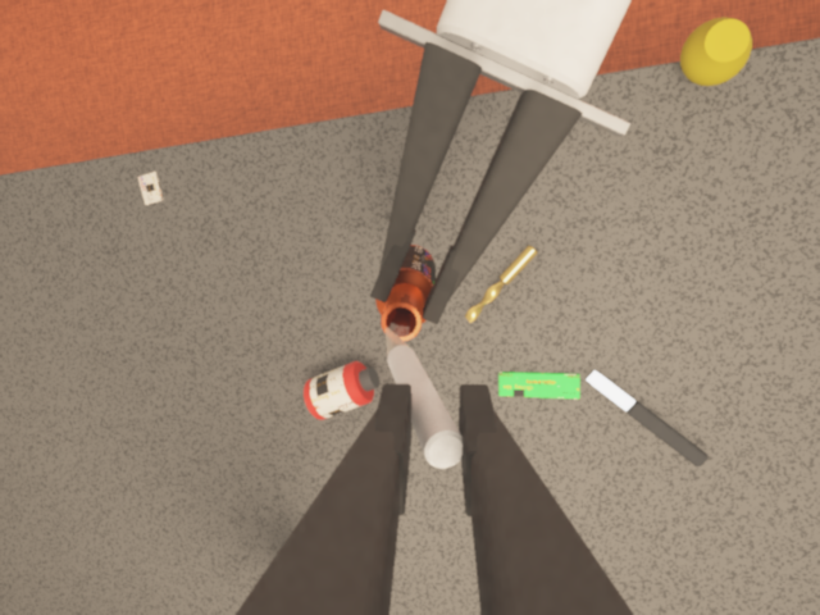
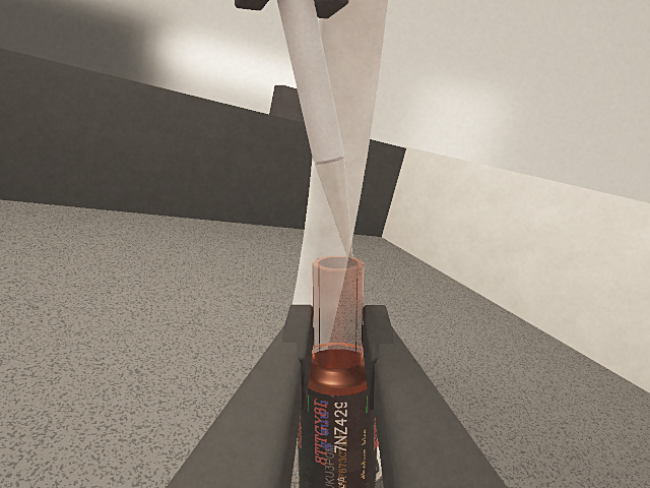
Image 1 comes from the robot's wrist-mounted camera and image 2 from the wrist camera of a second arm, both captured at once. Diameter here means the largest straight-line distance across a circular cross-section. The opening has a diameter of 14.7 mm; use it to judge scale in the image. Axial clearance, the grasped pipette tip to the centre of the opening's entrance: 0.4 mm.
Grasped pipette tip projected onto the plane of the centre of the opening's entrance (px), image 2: (350, 258)
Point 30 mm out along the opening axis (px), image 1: (397, 343)
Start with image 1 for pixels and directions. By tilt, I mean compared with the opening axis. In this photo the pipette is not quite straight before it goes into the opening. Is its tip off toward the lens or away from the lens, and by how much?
Away from the lens, 3°
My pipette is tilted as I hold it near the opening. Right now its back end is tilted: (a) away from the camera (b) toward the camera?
b
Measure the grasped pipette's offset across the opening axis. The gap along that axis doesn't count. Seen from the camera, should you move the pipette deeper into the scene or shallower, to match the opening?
Shallower
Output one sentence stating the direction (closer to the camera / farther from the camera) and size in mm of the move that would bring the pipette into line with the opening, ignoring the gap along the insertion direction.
Move it 4.9 mm closer to the camera.
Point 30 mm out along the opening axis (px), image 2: (338, 181)
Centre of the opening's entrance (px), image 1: (401, 322)
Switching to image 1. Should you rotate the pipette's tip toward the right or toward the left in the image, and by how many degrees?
Toward the right, 13°
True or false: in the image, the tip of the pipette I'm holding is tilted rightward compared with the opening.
False
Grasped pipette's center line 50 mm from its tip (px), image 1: (406, 369)
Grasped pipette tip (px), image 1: (387, 329)
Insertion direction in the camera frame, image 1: [0.04, -0.27, 0.96]
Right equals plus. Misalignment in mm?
-5.6 mm
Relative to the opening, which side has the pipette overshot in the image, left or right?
Left
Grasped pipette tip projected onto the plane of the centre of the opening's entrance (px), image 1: (387, 329)
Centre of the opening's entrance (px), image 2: (338, 262)
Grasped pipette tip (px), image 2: (350, 257)
